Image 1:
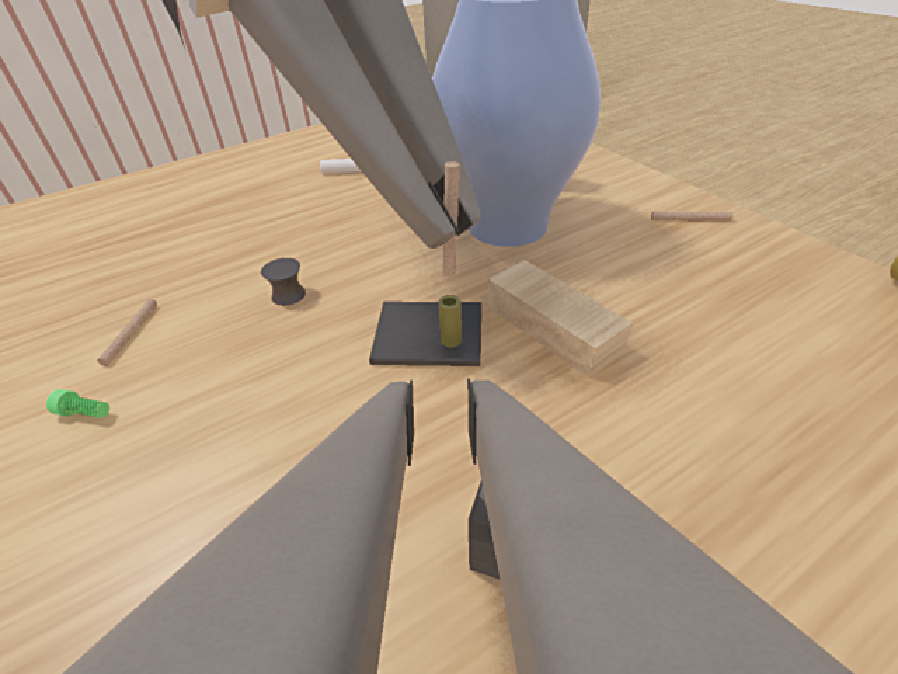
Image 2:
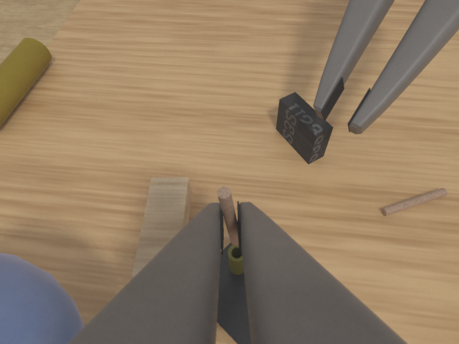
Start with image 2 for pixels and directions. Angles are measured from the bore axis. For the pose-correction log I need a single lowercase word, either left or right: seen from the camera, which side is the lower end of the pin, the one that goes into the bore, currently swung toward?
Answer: right
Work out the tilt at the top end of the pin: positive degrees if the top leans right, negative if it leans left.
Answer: -4°
